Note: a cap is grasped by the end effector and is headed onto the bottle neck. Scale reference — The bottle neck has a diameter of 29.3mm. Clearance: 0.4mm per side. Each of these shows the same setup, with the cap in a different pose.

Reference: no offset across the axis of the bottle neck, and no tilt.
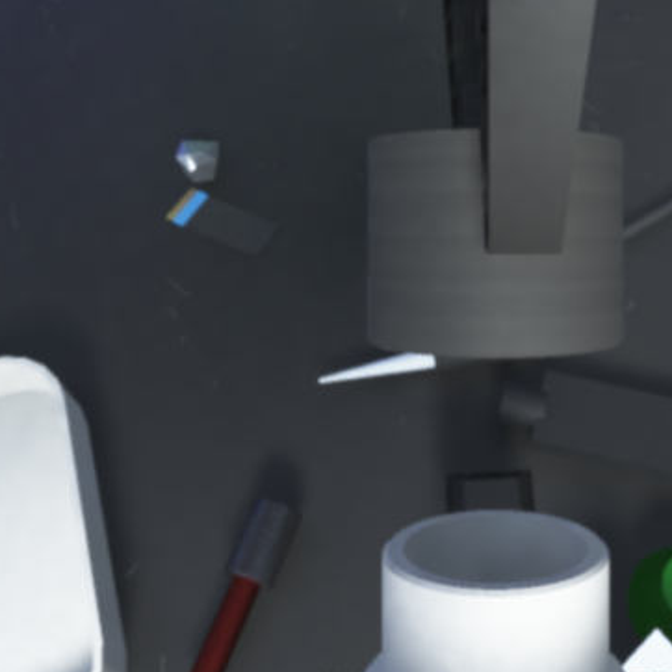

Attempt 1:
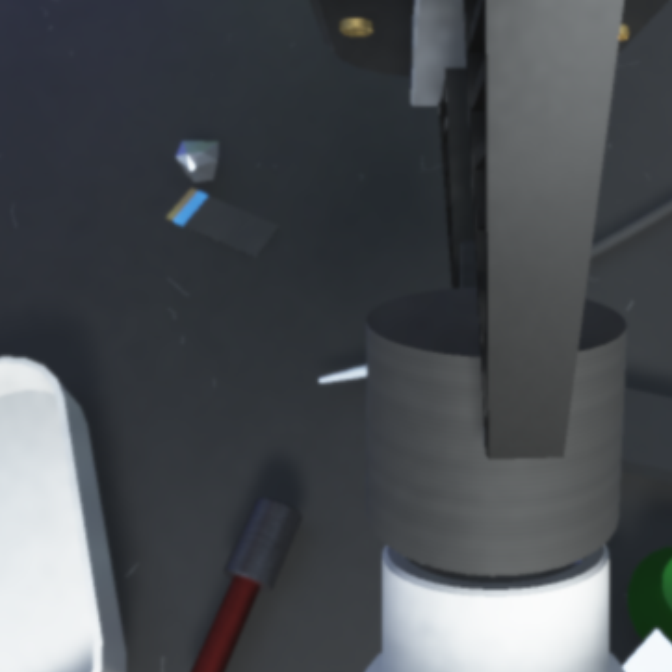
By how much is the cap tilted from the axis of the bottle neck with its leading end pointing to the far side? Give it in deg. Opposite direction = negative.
9
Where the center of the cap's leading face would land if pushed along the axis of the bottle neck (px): [492, 539]

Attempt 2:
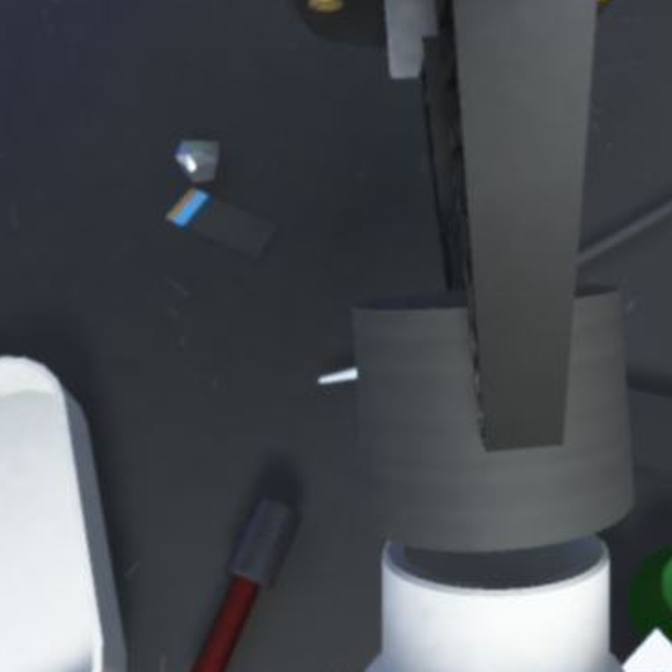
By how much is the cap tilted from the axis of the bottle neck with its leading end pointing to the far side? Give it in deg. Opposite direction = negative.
-1
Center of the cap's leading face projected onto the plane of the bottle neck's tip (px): [499, 561]

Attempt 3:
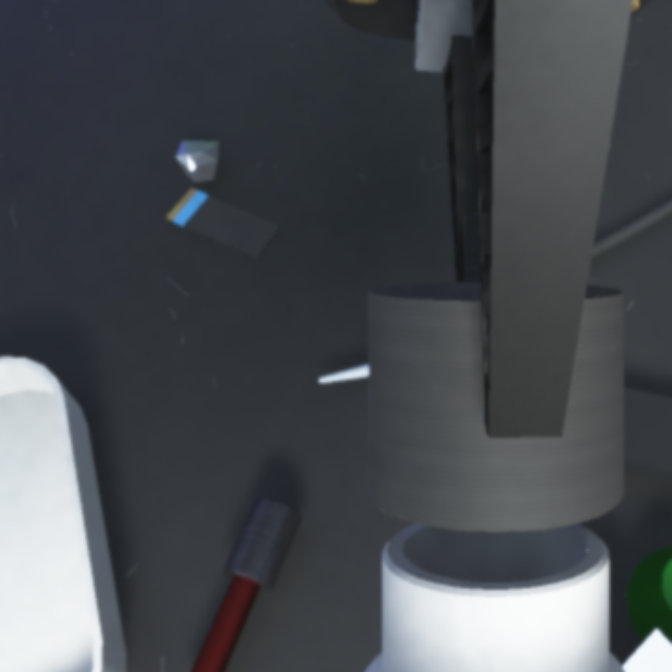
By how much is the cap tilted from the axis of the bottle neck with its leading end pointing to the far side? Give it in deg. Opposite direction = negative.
0
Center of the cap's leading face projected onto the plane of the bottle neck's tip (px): [495, 544]

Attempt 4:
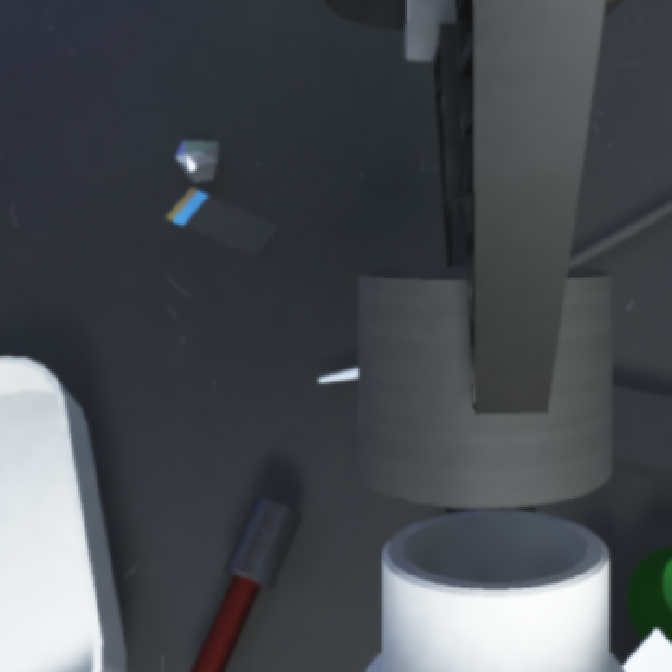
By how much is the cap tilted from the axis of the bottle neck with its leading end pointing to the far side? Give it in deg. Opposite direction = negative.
0
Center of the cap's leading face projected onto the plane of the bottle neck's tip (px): [485, 541]

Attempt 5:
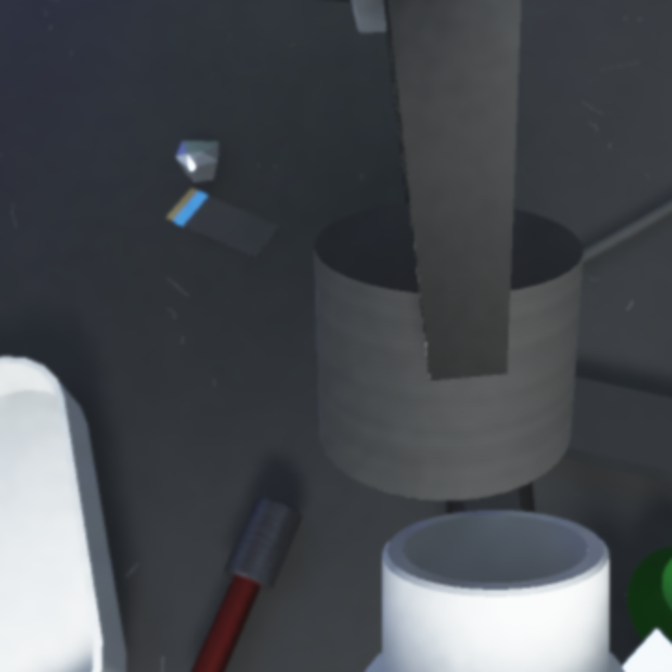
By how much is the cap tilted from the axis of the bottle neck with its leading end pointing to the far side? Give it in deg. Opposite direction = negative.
19
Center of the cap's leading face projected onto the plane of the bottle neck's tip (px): [445, 539]

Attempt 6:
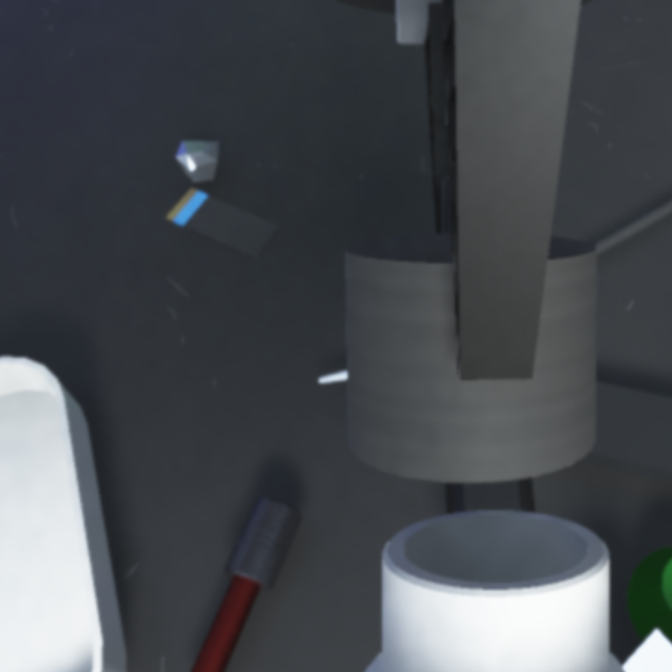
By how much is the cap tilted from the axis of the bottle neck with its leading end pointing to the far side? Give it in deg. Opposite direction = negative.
5
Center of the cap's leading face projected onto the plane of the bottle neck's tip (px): [472, 534]
